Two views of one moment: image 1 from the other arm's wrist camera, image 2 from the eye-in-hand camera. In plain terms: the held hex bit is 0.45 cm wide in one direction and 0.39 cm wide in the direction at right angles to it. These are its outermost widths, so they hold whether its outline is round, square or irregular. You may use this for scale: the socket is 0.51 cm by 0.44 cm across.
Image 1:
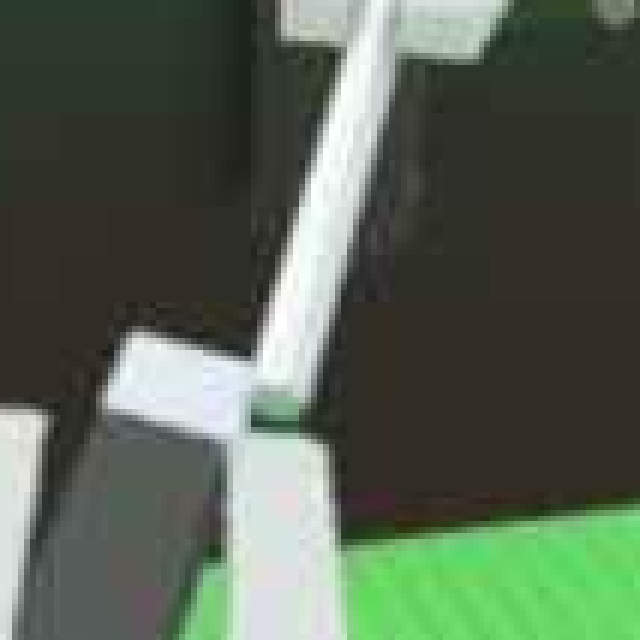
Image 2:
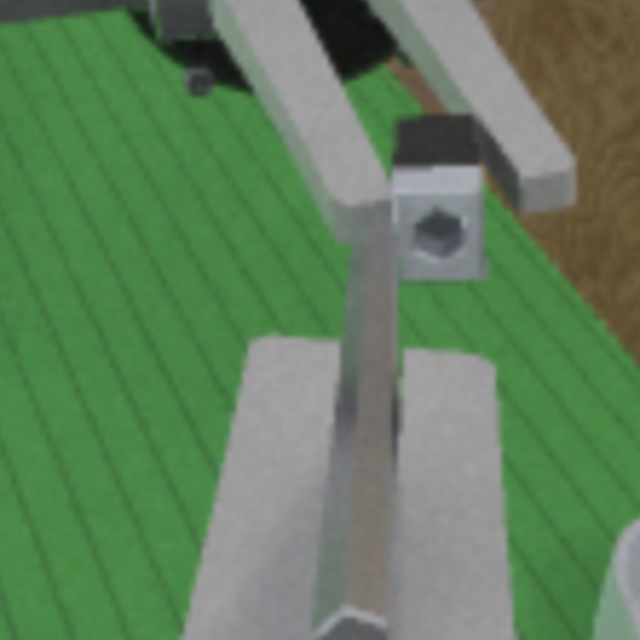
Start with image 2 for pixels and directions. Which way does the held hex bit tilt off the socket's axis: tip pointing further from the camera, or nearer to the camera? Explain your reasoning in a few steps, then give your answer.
If it were straight, the held hex bit would be seen about 22° from end-on
It's seen about 17° from end-on
Its tail end leans 22 - 17 = 5° nearer to the camera, so its tip points further from the camera
So: Further

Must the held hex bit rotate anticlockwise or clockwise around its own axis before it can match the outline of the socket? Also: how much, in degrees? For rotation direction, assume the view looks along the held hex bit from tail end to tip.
Hard to tell from this view: somewhere between 23 degrees clockwise and 7 degrees anticlockwise. A closer look or another angle would help.

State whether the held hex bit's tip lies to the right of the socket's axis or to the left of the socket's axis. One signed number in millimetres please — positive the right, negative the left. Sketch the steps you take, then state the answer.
Tip at (375, 236), socket at (439, 236)
Gap along the axis ≈ 0.3 mm
Pushed straight in, it lands at (376, 235)
Its miss has a component of 63.3 px to the left
Scale that way ≈ 10.8 px/mm
Offset = 63.3 / 10.8 = 5.9 mm
So: -5.9
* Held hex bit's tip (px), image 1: (274, 402)
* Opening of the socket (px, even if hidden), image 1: (190, 386)
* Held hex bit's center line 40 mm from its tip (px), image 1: (384, 13)
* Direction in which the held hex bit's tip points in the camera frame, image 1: [-0.31, 0.67, -0.67]
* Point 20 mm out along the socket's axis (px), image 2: (442, 331)
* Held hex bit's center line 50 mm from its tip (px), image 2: (362, 492)
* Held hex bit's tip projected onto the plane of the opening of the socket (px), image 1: (273, 406)

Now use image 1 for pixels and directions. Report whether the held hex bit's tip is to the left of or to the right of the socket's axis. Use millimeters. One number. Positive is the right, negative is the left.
5.7

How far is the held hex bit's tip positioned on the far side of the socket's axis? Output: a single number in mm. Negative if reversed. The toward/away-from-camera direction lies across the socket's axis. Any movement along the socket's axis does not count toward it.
-1.2
